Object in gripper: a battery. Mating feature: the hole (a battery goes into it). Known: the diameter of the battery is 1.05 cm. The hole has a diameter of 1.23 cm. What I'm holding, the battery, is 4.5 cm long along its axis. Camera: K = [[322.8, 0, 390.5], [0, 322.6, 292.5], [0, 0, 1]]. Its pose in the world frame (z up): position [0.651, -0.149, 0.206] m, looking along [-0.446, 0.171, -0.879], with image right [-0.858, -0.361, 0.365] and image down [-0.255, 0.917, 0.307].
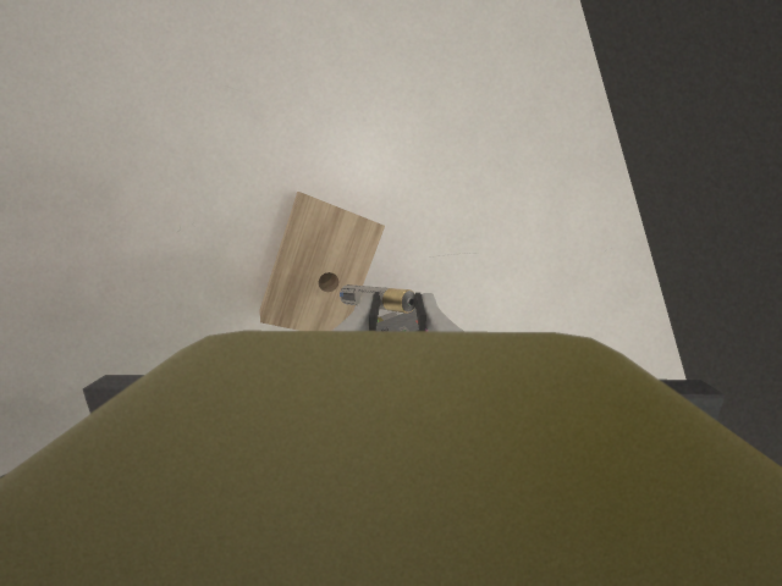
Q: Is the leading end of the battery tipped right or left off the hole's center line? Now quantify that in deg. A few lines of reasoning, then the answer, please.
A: Leading end at (347,294)
30 mm back along its center line: (386,298)
If it were straight, that would be at (363,315)
The difference has a component of 25.7 px right
At about 2.09 px/mm, that's 25.7 / 2.09 = 12.3 mm
Its tail end leans asin(12.3 / 30) = 24° that way, so its leading end points left
Answer: left, 24°
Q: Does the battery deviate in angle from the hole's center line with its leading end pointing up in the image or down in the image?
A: down
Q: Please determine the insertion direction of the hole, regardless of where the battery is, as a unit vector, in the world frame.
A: [0.00, 0.00, -1.00]
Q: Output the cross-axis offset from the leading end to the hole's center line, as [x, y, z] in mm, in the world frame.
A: [4.5, 2.0, 0.0]
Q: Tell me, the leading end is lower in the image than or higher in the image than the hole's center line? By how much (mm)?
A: higher, 0.1 mm
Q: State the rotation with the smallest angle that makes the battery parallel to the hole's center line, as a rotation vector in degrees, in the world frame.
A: [-19, 19, 0]
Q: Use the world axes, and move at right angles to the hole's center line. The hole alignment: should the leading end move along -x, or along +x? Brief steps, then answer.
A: Move right ≈ -5.0 mm, along [-0.92, -0.39, 0.00]
Move down in the image ≈ 0.1 mm, along [-0.39, 0.92, 0.00]
x: -5.0 × -0.92 + 0.1 × -0.39 = 4.6 mm
Answer: +x
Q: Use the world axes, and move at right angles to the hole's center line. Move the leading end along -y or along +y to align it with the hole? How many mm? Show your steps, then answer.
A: Move right ≈ -5.0 mm, along [-0.92, -0.39, 0.00]
Move down in the image ≈ 0.1 mm, along [-0.39, 0.92, 0.00]
y: -5.0 × -0.39 + 0.1 × 0.92 = 2.0 mm
Answer: +y, 2.0 mm
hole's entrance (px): (328,282)
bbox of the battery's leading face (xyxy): [339, 285, 354, 303]
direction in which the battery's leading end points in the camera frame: [-0.71, -0.07, 0.70]
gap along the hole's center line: 25.3 mm
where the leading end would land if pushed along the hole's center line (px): (336,281)
